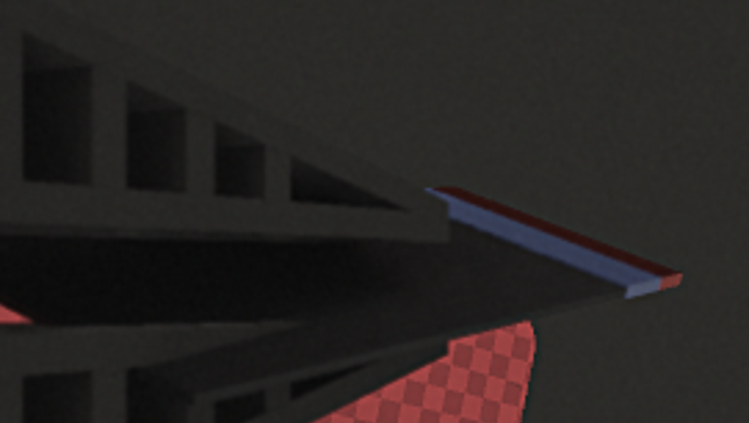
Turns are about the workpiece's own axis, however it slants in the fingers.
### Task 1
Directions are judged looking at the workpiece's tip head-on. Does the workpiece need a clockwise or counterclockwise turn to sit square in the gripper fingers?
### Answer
Clockwise
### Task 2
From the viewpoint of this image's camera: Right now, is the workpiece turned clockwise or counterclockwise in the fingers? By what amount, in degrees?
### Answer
Clockwise, 19°
